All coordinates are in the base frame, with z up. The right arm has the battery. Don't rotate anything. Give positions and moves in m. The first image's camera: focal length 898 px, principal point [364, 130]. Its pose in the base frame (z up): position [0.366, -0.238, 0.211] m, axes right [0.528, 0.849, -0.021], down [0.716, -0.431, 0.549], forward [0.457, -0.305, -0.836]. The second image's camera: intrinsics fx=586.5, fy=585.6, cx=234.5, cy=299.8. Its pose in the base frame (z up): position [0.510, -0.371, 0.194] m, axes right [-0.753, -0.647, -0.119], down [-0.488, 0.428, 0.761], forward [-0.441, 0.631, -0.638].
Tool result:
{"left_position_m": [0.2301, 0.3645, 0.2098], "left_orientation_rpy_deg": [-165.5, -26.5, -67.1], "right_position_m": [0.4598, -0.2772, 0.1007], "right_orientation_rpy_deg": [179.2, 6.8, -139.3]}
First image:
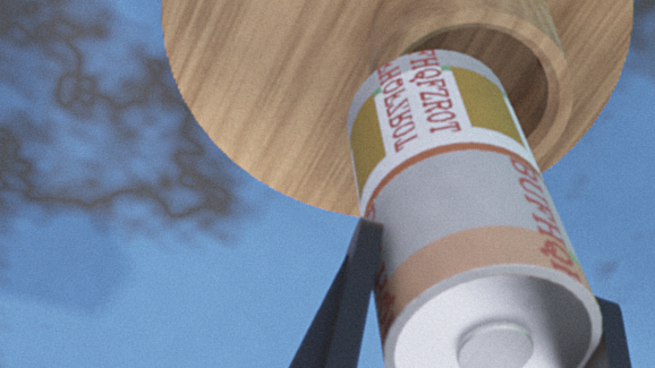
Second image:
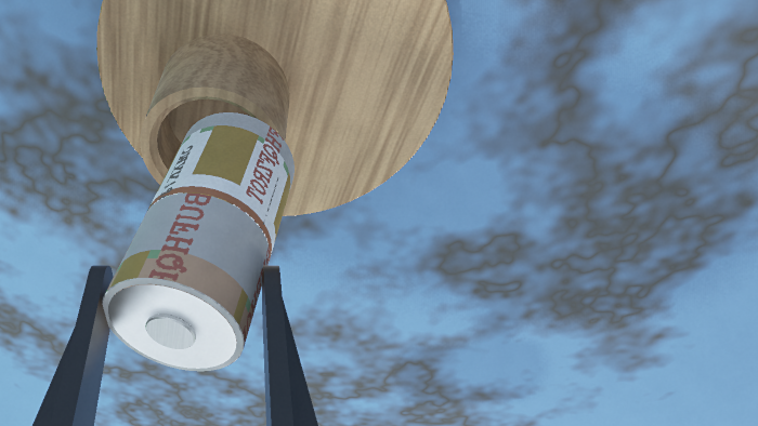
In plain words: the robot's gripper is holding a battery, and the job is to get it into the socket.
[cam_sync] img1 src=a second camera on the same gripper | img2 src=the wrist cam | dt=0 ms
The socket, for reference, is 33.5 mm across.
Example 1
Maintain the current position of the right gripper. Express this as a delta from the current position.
[0.0000, 0.0000, 0.0000]
